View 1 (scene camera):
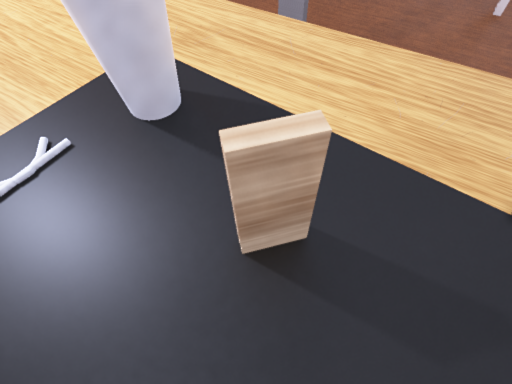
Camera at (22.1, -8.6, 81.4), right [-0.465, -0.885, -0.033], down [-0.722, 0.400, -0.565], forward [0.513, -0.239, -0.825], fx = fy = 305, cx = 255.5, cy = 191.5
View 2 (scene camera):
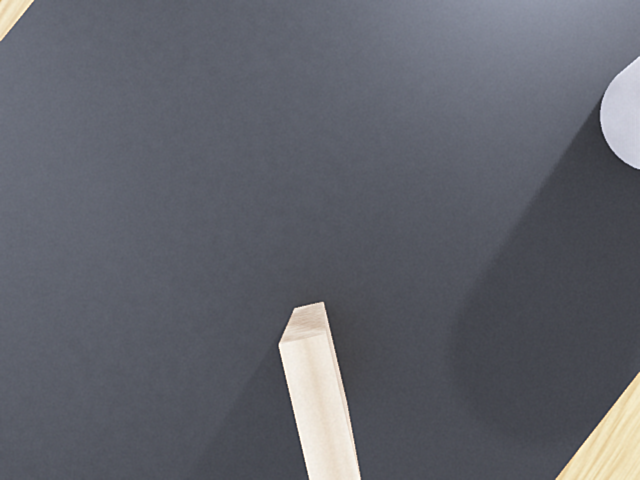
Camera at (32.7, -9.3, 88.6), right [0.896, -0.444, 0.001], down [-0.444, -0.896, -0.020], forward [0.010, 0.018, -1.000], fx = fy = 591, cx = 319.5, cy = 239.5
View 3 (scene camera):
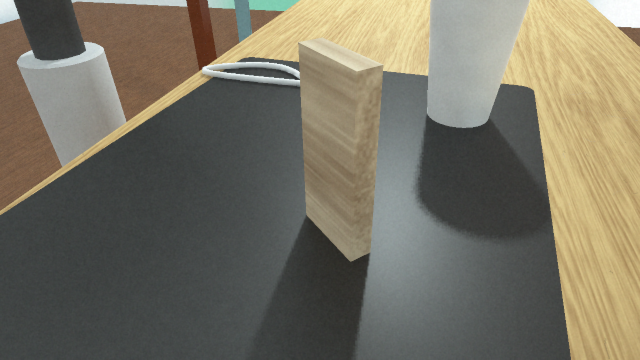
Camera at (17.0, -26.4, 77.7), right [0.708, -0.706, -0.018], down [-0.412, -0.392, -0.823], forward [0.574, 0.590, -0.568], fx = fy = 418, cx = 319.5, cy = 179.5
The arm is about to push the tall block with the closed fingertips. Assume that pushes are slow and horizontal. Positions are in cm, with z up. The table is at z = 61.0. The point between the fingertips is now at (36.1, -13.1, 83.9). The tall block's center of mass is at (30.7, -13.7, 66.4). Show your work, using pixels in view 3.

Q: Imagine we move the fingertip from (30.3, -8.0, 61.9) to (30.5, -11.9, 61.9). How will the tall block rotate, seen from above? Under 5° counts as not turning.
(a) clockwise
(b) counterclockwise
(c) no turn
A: Center of mass: (337, 155)
Path: (270, 184) to (313, 208)
The line of the push goes through the center of mass.
That leaves almost no lever to turn it.
Answer: c
